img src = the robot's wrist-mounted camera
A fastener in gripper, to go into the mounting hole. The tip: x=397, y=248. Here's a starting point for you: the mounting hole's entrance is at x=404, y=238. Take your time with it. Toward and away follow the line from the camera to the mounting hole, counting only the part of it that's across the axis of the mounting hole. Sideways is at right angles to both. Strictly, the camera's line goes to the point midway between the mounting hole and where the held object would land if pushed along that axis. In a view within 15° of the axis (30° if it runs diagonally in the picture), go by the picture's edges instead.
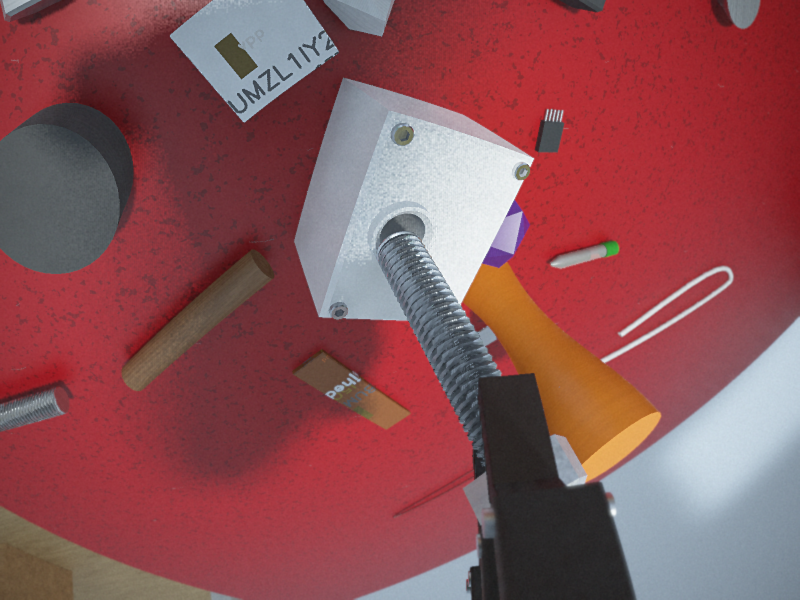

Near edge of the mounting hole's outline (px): x=393, y=221
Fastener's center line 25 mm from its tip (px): x=429, y=305
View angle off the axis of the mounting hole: 39°
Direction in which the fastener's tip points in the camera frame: [-0.38, -0.73, 0.56]
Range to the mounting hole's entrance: 14.0 cm
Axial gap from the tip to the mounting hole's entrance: 1.5 mm
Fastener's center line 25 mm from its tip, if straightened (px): x=428, y=295
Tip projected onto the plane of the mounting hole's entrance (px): x=396, y=245
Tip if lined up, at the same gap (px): x=406, y=240
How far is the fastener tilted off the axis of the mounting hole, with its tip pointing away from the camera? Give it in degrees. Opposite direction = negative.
-10
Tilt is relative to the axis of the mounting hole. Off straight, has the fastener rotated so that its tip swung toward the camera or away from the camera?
Toward the camera
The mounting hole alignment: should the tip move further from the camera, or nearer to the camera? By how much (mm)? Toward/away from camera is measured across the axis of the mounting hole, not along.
Nearer, 0.6 mm
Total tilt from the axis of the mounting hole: 10°
